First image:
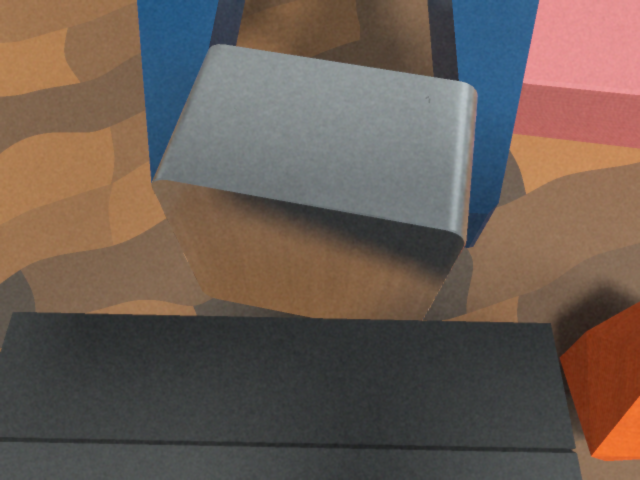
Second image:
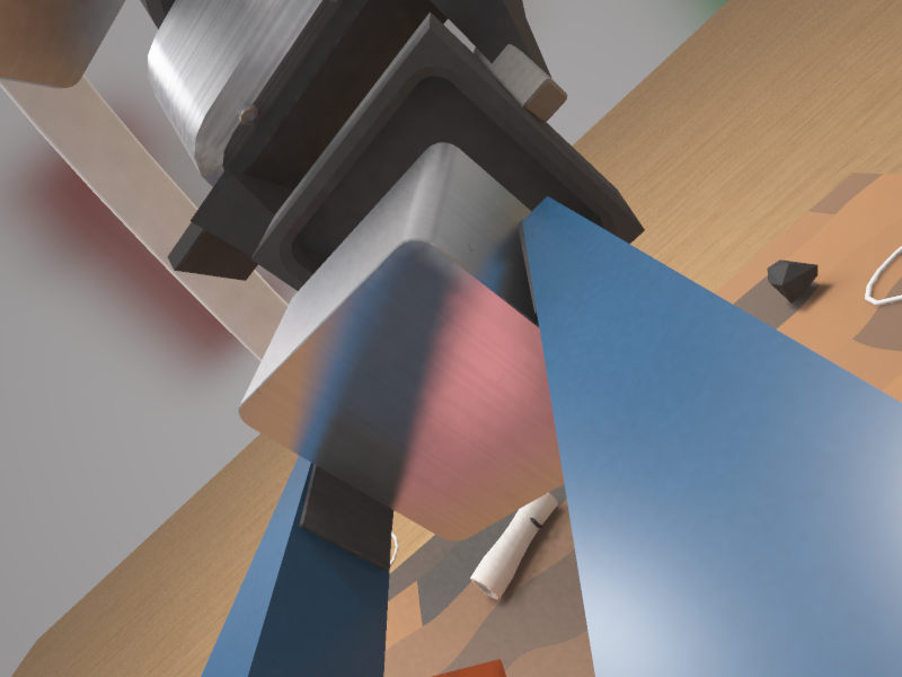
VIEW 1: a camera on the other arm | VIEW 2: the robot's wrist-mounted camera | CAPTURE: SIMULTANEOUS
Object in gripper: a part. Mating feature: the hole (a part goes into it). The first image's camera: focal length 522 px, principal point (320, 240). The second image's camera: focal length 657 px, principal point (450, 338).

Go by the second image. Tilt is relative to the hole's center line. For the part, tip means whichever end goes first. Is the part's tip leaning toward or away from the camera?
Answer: It's leaning toward the camera.
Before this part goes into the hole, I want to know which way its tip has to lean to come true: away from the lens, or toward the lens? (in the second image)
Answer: Away from the lens
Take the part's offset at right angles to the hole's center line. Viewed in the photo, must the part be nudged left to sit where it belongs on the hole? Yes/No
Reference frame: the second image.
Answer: Yes
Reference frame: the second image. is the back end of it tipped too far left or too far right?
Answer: left
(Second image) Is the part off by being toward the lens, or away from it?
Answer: Away from the lens, 3.4 mm.
